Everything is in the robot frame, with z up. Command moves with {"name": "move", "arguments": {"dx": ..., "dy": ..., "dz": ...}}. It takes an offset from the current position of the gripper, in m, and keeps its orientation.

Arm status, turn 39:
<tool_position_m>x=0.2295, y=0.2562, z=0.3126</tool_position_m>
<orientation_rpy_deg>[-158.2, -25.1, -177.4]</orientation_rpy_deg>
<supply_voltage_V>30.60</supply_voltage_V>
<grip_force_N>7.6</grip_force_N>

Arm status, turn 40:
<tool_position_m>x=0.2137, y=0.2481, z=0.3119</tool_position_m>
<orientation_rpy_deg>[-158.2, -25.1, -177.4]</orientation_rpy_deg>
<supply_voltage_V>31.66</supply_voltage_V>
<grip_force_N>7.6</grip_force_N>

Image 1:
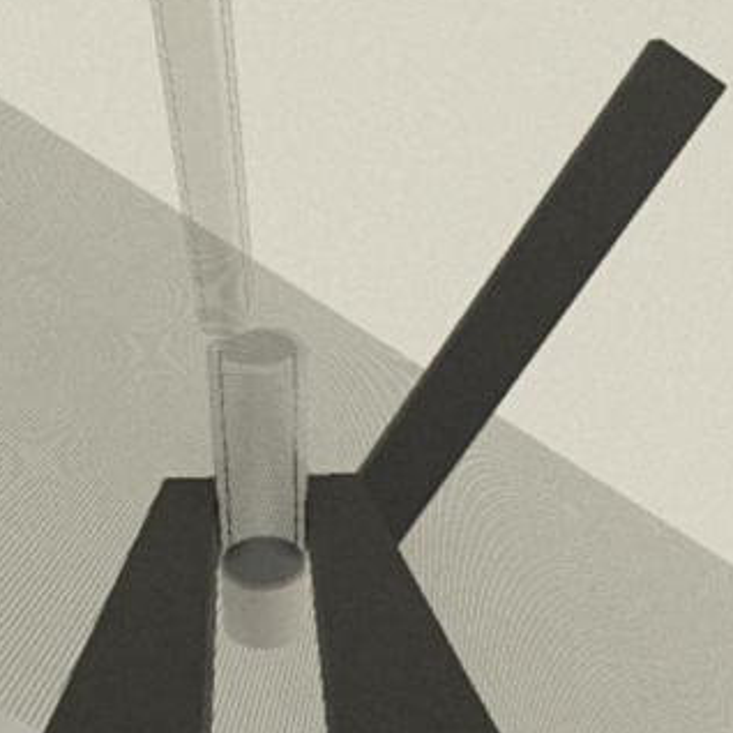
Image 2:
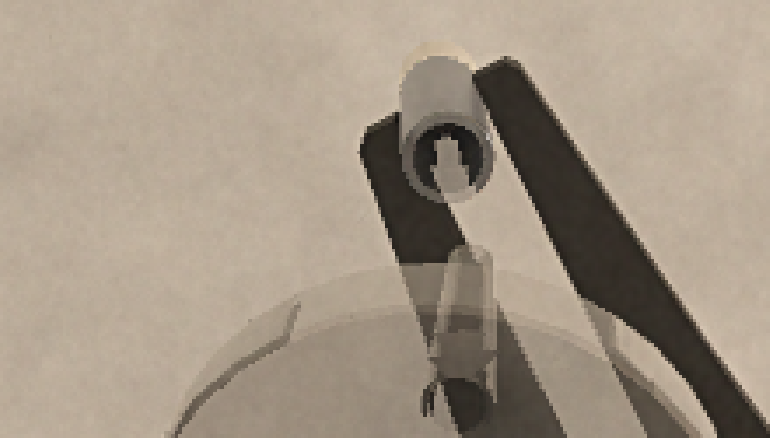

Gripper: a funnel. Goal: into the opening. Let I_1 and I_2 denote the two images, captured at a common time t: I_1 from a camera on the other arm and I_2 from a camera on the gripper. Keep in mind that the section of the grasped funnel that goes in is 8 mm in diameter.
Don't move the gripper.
{"name": "move", "arguments": {"dx": 0.0000, "dy": 0.0000, "dz": 0.0000}}

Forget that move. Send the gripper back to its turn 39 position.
{"name": "move", "arguments": {"dx": 0.0158, "dy": 0.0081, "dz": 0.0007}}
